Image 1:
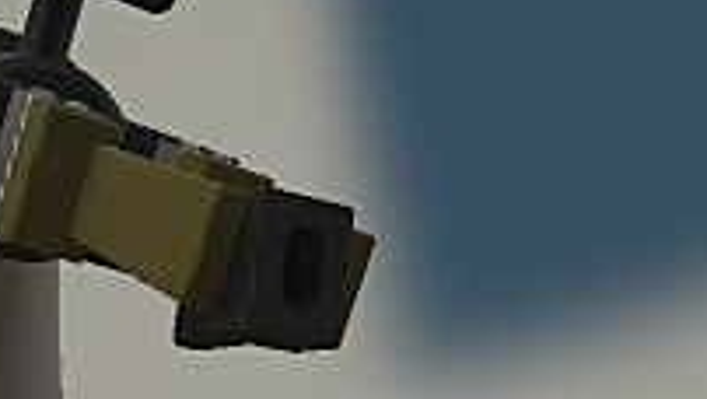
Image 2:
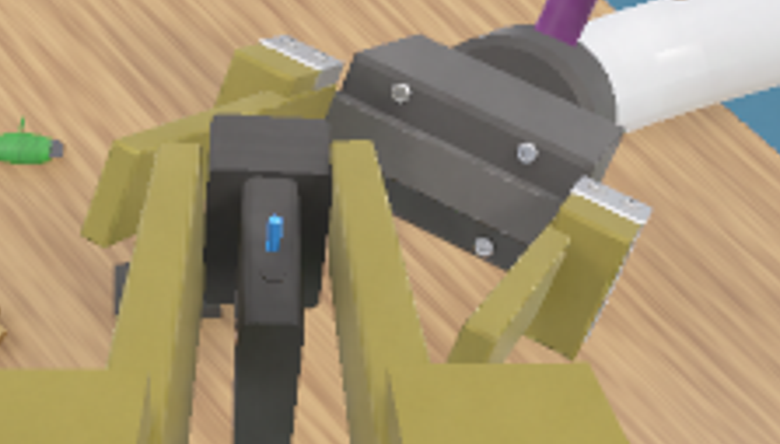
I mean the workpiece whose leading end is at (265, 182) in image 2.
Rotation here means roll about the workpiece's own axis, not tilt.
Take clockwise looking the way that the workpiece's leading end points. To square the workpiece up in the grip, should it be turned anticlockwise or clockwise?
anticlockwise
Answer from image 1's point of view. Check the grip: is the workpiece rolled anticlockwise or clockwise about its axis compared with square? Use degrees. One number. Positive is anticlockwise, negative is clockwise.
+5
